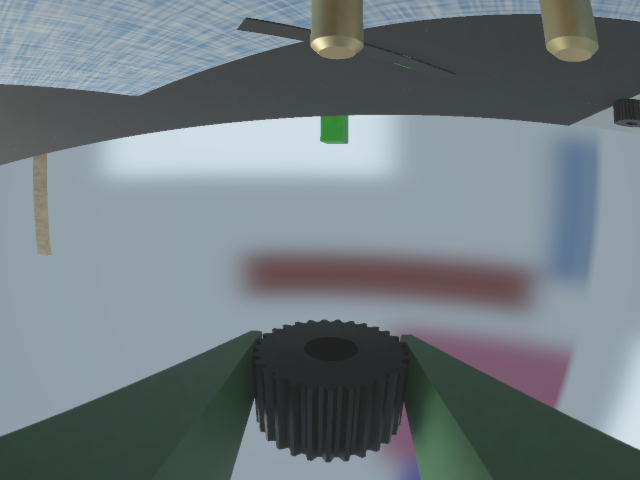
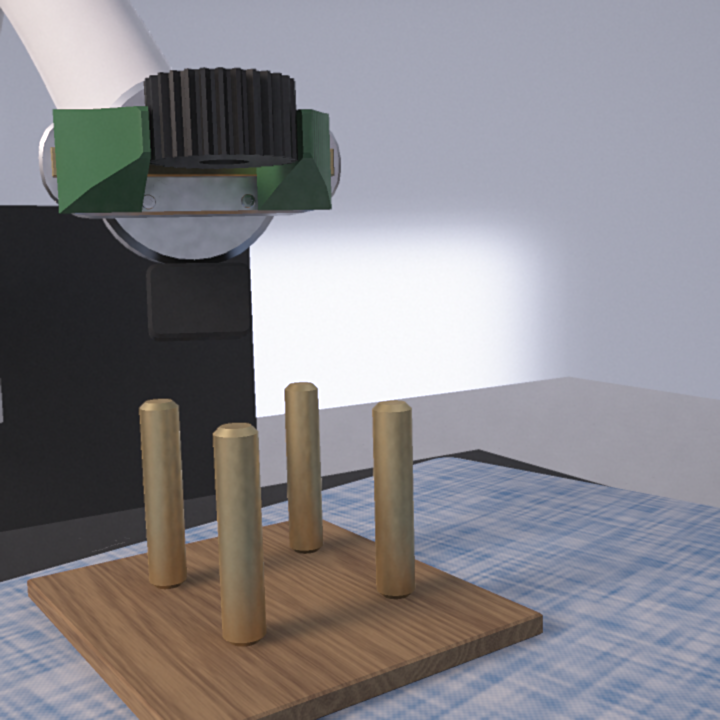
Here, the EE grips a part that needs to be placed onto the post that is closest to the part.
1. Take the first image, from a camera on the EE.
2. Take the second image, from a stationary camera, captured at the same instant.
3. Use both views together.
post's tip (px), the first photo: [336, 53]
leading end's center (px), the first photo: [331, 348]
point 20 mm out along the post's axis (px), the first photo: [336, 134]
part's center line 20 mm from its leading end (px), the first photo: [328, 411]
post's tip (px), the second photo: [235, 425]
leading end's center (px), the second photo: [223, 162]
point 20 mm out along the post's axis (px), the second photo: [232, 354]
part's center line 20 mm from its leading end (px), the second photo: [220, 84]
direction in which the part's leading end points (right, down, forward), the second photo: [0.03, 0.99, 0.13]
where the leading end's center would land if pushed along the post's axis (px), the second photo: [235, 425]
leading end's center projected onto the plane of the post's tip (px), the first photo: [336, 53]
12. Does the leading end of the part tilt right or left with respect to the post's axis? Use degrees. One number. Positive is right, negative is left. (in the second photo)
0.0
